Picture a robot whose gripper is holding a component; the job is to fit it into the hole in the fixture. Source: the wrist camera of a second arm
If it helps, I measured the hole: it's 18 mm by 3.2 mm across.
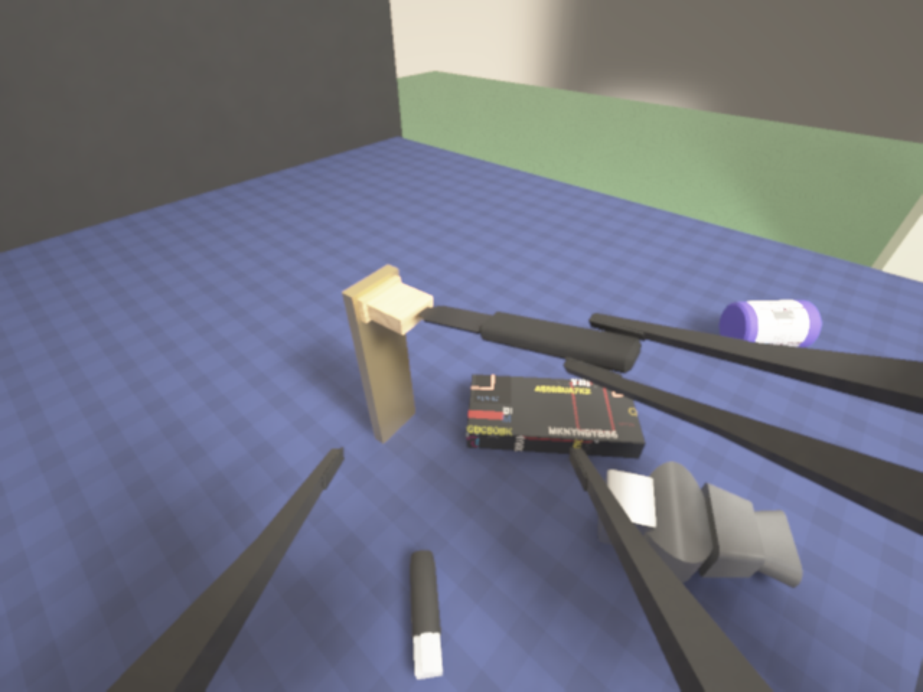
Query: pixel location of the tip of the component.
[421, 310]

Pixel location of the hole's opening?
[418, 315]

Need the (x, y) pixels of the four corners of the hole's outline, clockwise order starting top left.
[406, 321], [429, 304], [429, 309], [406, 327]

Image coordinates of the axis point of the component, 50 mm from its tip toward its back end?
[508, 329]

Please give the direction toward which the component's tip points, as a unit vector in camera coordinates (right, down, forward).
[-0.83, -0.21, 0.52]

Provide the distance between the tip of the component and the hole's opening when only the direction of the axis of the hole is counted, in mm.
0.9 mm

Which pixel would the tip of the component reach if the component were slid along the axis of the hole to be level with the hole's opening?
[420, 310]

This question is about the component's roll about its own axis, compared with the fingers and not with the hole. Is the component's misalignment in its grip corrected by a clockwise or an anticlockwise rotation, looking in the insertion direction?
Anticlockwise

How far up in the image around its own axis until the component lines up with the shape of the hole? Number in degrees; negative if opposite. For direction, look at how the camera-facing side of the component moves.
-4

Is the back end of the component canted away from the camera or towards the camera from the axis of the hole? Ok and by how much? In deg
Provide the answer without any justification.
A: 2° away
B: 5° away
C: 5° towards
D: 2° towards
C

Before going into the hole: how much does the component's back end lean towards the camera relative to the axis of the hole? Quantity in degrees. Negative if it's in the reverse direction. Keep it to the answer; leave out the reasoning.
+5

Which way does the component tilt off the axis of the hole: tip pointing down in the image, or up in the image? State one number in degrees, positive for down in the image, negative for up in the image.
+10

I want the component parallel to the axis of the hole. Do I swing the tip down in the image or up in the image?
Up

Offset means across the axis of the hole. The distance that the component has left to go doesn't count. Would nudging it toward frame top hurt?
Yes

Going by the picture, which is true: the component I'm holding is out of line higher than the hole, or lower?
higher

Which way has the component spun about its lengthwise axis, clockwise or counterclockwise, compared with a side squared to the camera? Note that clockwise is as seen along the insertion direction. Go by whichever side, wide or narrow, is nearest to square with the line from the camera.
Counterclockwise
